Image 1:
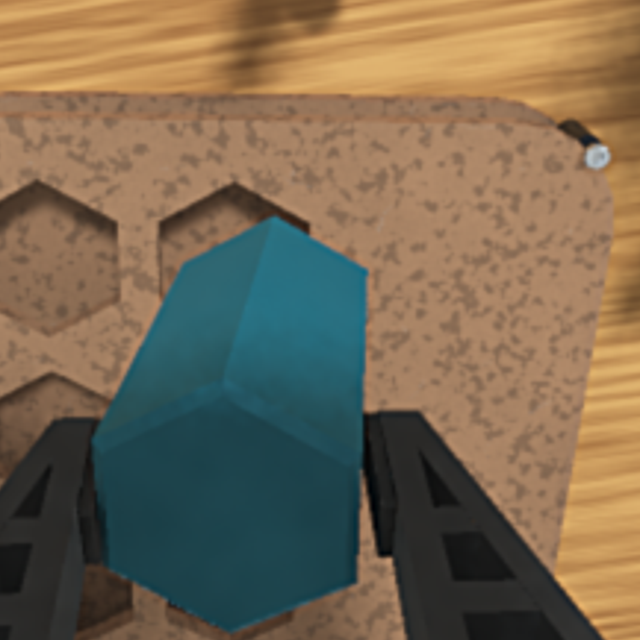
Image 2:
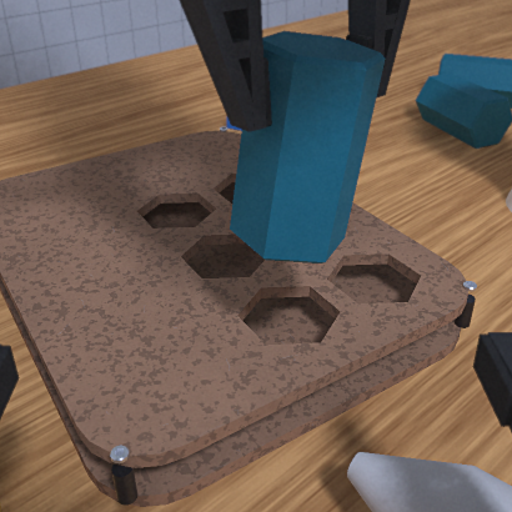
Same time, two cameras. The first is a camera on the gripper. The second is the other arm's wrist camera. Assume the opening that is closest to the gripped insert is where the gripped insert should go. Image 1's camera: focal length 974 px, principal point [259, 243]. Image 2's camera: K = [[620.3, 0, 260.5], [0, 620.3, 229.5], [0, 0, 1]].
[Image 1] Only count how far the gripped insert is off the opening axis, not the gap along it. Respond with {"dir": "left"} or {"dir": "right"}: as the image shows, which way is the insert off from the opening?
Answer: {"dir": "right"}

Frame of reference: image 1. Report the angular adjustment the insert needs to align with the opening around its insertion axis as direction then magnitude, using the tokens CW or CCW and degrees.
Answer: CW 2

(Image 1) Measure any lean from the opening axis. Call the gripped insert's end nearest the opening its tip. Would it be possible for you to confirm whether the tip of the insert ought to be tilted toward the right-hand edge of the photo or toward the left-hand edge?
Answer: It ought to be tilted toward the left-hand edge.

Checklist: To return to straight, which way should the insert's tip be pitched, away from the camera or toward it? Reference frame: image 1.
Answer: The tip should be pitched 2° toward the camera.

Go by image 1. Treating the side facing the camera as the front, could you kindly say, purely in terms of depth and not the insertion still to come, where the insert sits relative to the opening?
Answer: In front of it

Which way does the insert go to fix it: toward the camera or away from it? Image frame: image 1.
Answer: Away from the camera, 6 mm.

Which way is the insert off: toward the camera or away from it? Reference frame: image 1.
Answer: Toward the camera, 6 mm.
